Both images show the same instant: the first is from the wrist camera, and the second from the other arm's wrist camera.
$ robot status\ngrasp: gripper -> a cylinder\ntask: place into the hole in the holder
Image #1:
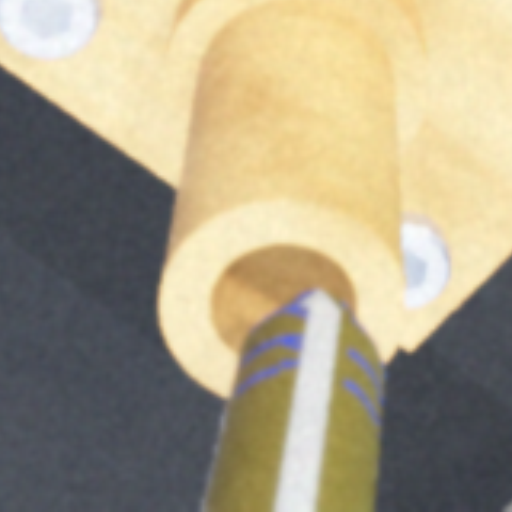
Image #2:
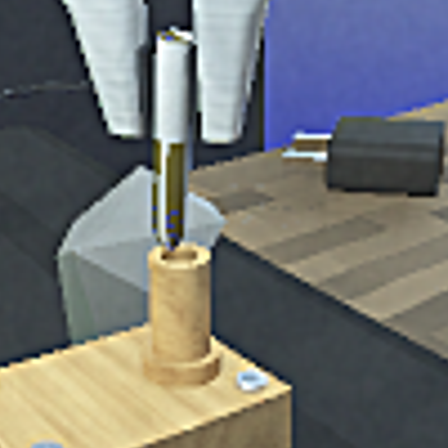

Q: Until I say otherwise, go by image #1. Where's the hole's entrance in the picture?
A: [283, 307]
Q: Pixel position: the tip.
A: [318, 323]
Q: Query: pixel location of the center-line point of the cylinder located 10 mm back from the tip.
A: [296, 461]
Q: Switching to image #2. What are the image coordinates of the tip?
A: [169, 245]
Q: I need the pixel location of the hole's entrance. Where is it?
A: [179, 255]
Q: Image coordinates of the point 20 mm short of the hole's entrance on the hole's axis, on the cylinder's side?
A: [177, 155]
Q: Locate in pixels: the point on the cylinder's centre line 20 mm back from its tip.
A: [171, 150]
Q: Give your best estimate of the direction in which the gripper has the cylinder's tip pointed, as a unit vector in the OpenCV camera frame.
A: [-0.02, 0.96, 0.28]
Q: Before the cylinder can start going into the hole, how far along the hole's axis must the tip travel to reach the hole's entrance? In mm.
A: 2.2 mm
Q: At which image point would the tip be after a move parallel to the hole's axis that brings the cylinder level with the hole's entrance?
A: [169, 256]
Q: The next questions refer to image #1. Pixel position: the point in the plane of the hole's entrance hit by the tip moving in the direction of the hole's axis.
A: [318, 293]
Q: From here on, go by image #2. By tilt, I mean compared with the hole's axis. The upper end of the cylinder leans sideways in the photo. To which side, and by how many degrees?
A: Right, 2.2°
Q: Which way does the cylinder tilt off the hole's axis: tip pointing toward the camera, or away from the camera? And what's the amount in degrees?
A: Away, 7.1°
